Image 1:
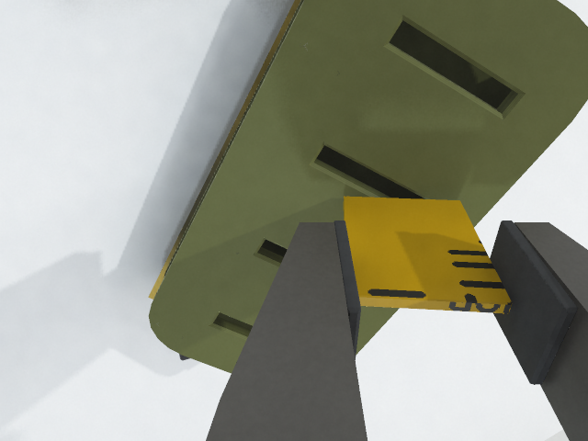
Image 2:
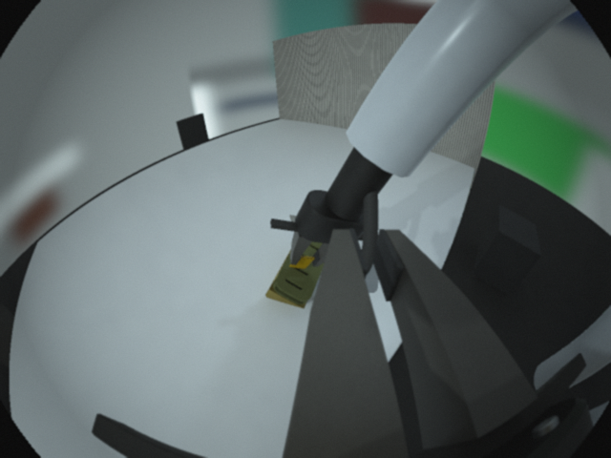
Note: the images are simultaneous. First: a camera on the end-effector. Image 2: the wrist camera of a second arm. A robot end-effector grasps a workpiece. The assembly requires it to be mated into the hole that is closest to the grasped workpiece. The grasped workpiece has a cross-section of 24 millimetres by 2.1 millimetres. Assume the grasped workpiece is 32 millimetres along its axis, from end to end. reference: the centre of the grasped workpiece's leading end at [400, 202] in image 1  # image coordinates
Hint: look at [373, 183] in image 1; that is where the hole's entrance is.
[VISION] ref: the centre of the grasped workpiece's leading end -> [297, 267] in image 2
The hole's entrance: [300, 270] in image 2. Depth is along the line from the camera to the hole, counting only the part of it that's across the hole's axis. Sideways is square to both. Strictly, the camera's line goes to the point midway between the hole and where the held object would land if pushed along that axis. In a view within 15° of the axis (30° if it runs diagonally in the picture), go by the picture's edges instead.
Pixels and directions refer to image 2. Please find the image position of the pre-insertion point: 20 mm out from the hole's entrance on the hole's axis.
[306, 263]

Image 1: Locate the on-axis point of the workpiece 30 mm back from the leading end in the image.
[425, 296]

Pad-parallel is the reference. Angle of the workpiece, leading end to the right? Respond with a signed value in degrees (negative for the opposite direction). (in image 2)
-4.5

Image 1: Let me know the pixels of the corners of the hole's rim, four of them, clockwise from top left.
[324, 146], [430, 202], [417, 218], [313, 164]

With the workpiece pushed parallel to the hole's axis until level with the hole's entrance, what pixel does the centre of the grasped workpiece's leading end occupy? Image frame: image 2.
[296, 267]

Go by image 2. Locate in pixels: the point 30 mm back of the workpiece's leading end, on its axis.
[306, 257]

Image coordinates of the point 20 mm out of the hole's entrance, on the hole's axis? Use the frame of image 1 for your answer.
[387, 237]

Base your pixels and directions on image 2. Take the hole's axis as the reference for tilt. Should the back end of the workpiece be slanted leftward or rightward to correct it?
It should be slanted leftward.

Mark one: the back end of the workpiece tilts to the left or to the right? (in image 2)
right

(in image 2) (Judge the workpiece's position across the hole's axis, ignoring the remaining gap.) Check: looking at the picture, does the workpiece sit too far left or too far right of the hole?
Too far left

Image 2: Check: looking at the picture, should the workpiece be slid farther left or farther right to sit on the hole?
Farther right

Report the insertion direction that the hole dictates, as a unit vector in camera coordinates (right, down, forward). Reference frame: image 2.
[-0.39, 0.60, 0.70]

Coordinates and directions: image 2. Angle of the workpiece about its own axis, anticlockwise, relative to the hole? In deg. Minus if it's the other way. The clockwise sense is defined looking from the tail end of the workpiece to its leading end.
28.5

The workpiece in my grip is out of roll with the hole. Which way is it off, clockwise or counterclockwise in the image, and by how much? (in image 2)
Counterclockwise, by 28.5°.

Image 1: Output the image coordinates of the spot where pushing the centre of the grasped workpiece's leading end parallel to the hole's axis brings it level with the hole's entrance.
[399, 198]

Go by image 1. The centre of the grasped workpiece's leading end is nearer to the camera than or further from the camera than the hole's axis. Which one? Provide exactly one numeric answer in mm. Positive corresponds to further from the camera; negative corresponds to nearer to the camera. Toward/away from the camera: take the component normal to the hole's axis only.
5.2

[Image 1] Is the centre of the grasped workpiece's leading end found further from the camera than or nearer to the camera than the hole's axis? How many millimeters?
Further, 5.2 mm

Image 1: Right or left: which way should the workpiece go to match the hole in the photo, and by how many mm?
Left, 4.3 mm
